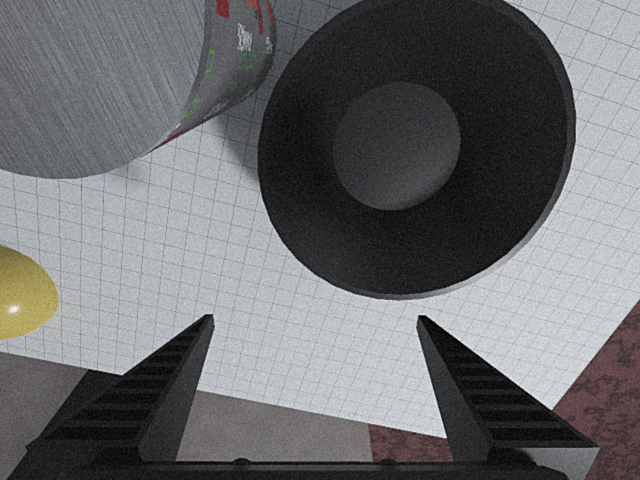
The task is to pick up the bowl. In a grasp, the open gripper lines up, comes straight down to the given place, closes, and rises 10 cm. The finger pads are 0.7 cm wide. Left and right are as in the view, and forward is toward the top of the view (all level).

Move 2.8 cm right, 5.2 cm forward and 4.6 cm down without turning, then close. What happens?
A finger hits the bowl on the way in.
